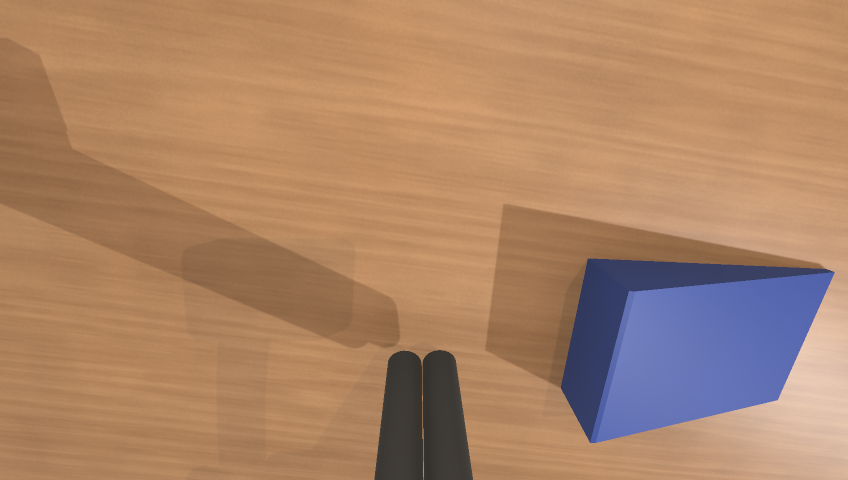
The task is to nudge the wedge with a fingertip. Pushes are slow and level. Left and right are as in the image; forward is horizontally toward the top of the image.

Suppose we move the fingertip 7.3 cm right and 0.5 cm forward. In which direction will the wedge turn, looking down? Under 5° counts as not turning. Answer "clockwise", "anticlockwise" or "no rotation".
no rotation

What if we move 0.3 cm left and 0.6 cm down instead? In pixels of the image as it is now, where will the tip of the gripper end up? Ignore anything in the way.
(413, 363)
